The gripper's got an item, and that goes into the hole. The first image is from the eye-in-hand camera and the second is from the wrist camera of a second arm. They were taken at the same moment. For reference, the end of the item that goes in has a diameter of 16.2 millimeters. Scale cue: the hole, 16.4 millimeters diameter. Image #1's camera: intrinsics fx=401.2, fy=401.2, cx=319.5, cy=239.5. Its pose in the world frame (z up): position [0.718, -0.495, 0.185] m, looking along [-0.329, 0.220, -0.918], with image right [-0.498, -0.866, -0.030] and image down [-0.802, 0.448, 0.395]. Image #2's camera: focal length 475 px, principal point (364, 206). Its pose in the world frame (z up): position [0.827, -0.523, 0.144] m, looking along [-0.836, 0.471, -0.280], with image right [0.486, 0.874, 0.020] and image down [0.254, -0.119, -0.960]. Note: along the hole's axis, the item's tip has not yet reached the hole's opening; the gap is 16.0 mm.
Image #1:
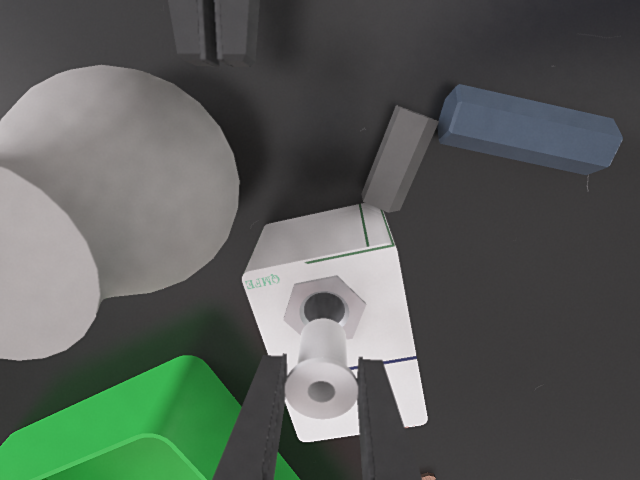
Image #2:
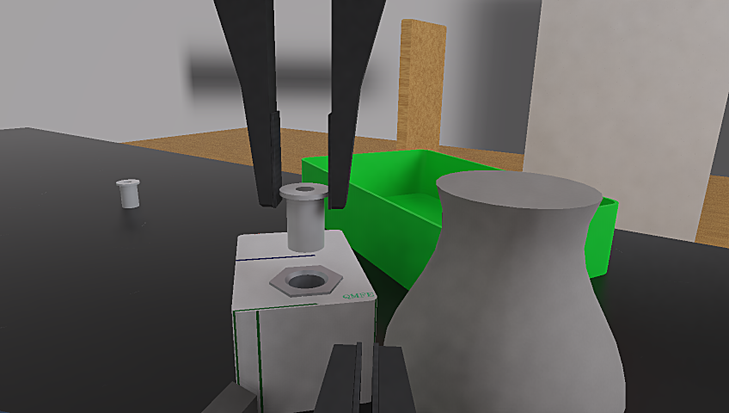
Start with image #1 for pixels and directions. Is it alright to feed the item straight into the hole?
Yes. It's lined up and straight, so push it straight in.
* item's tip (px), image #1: (323, 337)
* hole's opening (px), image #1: (324, 312)
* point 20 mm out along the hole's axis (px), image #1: (323, 345)
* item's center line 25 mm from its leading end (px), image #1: (321, 389)
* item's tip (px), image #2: (306, 245)
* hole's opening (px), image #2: (306, 278)
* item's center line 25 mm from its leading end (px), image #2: (305, 191)
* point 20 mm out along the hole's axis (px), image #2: (306, 237)
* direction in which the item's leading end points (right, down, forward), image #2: [-0.02, 0.96, 0.28]
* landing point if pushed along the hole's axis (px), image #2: (306, 278)
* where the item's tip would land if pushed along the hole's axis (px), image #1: (324, 312)
